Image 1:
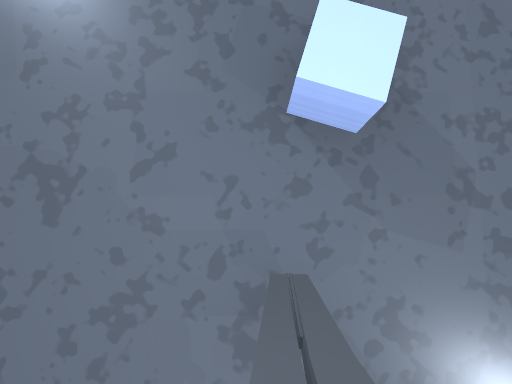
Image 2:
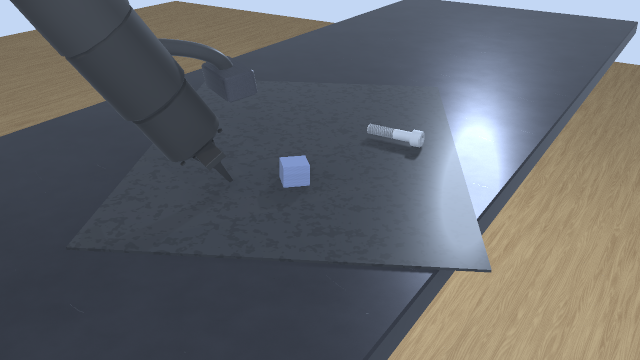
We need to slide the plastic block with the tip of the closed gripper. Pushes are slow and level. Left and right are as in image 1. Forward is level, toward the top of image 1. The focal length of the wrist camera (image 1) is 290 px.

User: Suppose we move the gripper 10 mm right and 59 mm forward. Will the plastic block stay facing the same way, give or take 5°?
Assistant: No
